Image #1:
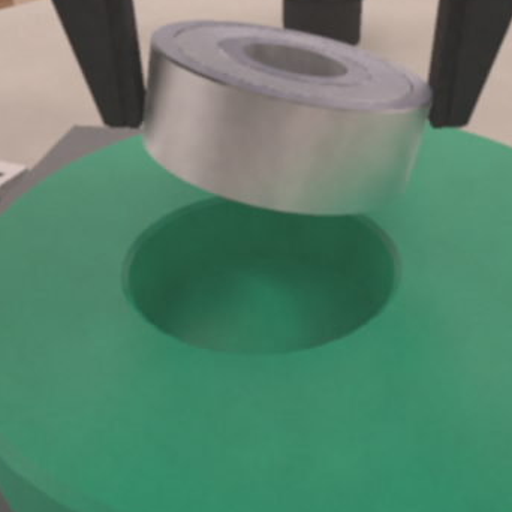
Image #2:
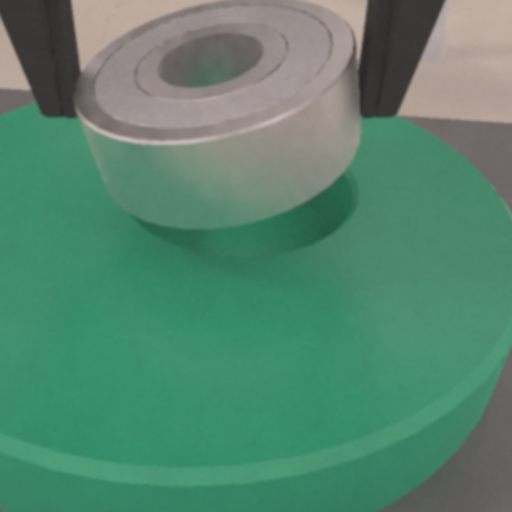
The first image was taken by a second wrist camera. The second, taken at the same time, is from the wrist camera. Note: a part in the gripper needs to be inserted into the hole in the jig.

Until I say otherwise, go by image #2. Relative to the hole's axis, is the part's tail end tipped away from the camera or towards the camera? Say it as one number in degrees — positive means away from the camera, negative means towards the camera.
-5
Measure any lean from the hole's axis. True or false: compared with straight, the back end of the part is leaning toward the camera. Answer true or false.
true
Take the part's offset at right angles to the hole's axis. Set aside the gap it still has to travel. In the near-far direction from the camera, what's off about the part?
It's too near the camera.
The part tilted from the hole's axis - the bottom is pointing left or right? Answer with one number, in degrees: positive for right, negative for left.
11
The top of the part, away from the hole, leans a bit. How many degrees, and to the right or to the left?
11° to the left
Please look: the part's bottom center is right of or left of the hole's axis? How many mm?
1.8 mm left
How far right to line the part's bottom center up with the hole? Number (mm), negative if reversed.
1.8
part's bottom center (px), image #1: (276, 152)
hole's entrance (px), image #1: (261, 259)
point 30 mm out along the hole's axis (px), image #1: (253, 19)
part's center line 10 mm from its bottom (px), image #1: (292, 75)
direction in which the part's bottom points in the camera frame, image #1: [-0.19, 0.84, 0.51]
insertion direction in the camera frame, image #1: [0.01, 0.80, 0.60]
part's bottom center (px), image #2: (228, 142)
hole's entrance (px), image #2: (239, 183)
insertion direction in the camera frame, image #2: [-0.01, 0.78, 0.63]
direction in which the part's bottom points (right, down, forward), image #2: [0.19, 0.70, 0.68]
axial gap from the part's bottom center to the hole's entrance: 11.3 mm
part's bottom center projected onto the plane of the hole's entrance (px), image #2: (227, 212)
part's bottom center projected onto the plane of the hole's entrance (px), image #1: (278, 226)
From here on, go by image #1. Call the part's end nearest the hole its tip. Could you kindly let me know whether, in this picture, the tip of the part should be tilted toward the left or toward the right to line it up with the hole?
The tip should be tilted toward the right.
